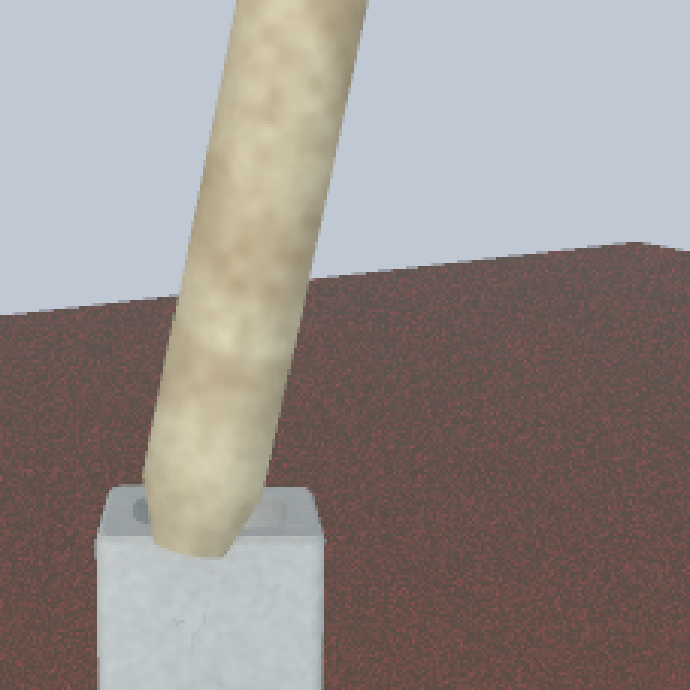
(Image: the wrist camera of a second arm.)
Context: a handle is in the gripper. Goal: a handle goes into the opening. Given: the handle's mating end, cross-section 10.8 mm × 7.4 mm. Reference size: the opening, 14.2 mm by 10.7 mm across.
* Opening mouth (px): (210, 509)
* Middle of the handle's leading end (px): (189, 545)
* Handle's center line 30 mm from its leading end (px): (291, 50)

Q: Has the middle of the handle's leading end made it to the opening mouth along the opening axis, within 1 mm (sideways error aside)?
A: Yes
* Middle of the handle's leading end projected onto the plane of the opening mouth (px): (189, 554)

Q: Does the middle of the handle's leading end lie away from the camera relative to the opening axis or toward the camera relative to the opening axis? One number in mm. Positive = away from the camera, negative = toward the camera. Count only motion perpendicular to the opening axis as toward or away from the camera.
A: -14.6

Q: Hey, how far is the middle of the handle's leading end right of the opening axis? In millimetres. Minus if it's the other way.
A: -1.4

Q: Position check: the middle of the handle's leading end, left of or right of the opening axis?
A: Left

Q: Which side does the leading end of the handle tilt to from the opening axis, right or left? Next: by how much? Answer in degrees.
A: Left, 12°

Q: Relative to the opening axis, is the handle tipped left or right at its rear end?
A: Right

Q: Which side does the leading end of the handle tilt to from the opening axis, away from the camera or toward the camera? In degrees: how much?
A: Toward, 1°
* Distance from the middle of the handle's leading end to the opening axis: 14.6 mm
